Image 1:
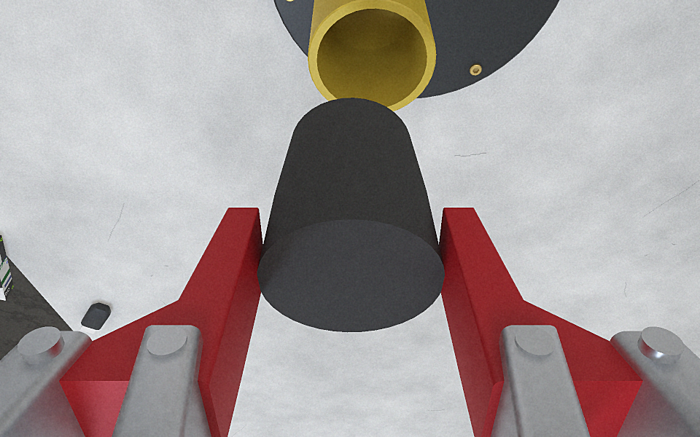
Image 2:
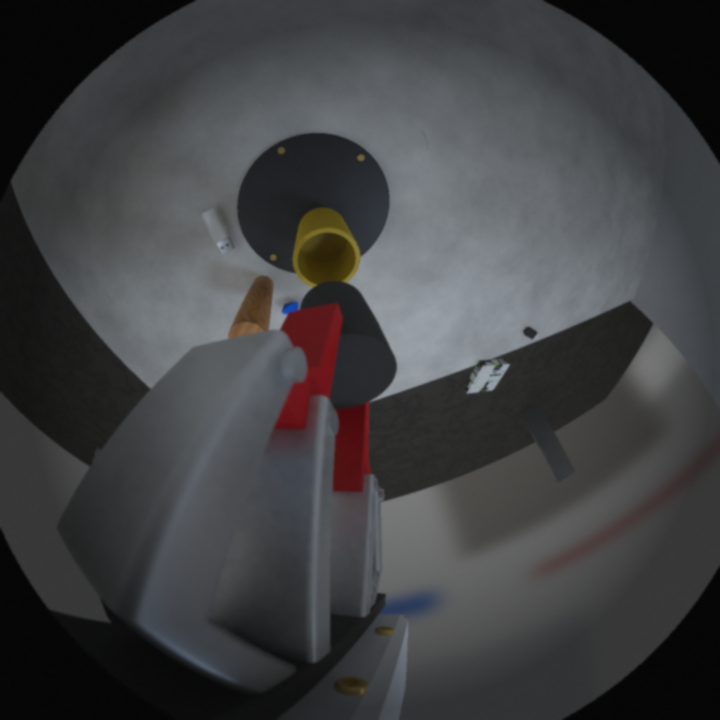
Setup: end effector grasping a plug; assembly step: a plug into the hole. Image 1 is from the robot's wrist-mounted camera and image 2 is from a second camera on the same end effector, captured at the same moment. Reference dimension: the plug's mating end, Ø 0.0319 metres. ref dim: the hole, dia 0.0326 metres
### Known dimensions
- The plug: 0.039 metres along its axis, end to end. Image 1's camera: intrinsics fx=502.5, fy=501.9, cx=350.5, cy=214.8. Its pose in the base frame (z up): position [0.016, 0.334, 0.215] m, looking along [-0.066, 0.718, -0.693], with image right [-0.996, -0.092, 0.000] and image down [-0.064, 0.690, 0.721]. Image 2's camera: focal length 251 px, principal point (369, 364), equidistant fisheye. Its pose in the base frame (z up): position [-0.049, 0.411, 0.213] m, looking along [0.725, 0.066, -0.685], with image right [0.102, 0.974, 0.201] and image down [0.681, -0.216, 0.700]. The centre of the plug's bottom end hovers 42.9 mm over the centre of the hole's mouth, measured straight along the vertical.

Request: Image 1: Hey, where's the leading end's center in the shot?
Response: (350, 149)

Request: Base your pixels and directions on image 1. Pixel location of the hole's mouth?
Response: (371, 62)

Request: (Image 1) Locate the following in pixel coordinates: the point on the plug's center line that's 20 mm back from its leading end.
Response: (350, 210)

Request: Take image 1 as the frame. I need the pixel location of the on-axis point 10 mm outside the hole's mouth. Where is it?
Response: (372, 80)

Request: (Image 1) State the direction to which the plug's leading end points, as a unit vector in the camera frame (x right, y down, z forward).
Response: [0.00, -0.72, 0.69]

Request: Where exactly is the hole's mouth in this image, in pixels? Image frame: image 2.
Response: (326, 260)

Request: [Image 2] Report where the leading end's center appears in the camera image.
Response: (332, 310)

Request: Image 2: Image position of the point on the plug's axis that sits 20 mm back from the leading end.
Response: (337, 339)

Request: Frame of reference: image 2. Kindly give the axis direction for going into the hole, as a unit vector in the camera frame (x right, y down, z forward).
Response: [-0.20, -0.70, 0.69]

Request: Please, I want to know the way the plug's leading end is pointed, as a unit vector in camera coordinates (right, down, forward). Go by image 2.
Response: [-0.20, -0.70, 0.69]

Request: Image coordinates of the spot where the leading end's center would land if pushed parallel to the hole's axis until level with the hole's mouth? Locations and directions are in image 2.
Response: (326, 270)

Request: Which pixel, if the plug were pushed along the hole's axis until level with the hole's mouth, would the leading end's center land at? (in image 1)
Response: (350, 57)

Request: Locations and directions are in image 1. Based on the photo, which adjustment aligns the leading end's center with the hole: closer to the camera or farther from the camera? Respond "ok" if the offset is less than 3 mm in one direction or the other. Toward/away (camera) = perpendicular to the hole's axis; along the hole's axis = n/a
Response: ok

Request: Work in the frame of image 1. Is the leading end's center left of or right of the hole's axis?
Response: Left

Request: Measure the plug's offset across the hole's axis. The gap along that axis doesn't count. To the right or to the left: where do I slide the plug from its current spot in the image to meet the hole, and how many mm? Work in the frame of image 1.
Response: To the right, 6.1 mm

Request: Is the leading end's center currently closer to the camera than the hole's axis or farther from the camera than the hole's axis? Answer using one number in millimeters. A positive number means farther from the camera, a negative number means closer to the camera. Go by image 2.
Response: 6.4

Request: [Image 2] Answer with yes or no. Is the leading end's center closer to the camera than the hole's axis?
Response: No
